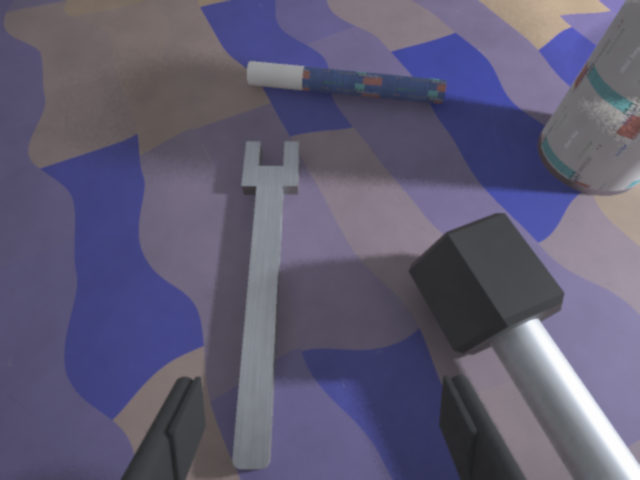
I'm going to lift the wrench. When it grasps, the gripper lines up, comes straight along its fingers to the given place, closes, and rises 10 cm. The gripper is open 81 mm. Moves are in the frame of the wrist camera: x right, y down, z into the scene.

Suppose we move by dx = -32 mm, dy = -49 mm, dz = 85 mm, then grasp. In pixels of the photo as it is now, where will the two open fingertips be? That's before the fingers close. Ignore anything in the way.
[188, 251] and [336, 251]

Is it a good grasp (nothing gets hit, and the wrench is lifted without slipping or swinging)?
Yes

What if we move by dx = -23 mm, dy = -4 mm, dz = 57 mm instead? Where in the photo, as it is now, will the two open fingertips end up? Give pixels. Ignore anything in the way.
[188, 346] and [357, 346]
